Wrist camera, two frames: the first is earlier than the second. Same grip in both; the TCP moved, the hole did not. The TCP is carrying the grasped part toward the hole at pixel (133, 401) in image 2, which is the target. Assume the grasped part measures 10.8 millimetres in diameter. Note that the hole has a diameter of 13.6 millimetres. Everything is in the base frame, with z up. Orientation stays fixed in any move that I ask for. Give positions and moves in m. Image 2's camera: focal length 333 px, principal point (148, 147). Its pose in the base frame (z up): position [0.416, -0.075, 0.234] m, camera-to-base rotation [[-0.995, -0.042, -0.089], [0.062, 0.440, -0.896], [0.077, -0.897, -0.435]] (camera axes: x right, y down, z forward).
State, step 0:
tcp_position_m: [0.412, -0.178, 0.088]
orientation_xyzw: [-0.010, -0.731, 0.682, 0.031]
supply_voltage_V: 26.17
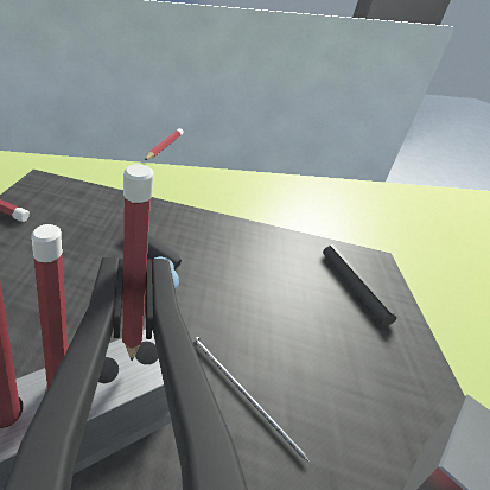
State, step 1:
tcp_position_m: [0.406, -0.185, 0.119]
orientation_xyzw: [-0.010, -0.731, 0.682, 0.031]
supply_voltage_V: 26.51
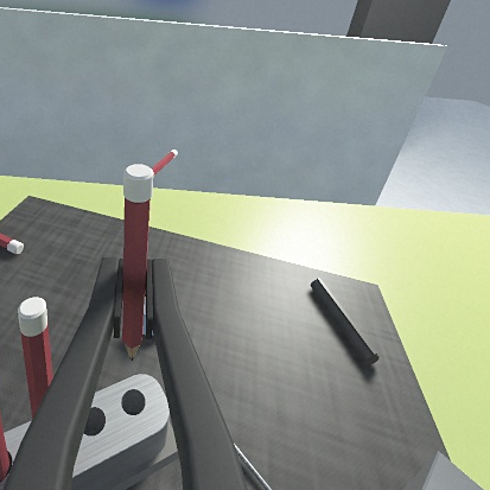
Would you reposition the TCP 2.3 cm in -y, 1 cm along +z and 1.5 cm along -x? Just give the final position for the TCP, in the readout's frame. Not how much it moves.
[0.391, -0.208, 0.129]
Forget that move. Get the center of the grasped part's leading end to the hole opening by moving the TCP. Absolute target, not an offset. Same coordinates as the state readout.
[0.403, -0.185, 0.081]
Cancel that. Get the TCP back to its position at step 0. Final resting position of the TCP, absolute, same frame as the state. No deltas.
[0.412, -0.178, 0.088]
